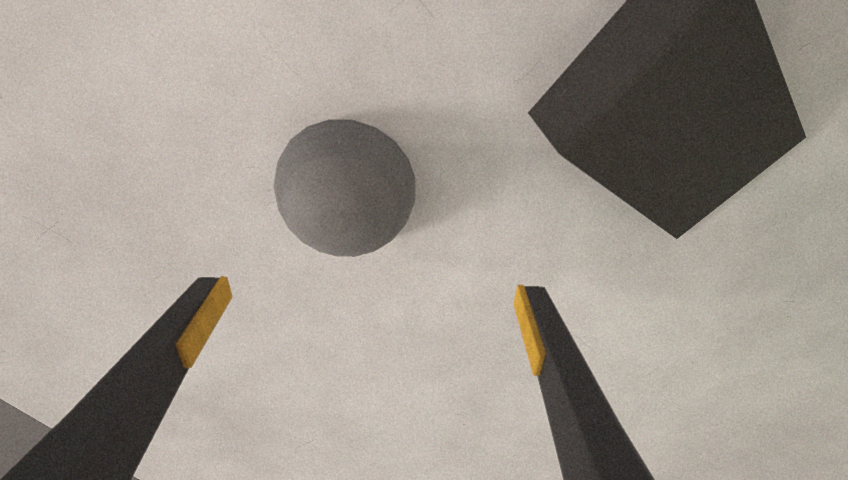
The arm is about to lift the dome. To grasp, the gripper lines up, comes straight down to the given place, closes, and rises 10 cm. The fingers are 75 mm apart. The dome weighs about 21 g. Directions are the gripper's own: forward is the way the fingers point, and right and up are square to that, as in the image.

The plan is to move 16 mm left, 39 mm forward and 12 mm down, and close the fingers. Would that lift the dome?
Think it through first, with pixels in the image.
Open fingertips: (235, 243) and (446, 249)
Their height above the table: 17 mm
Way in: clear.
The fingers overlap it by 6 mm from their tips.
They meet a corner or a slope.
That's too steep for friction to hold.
Answer: No.
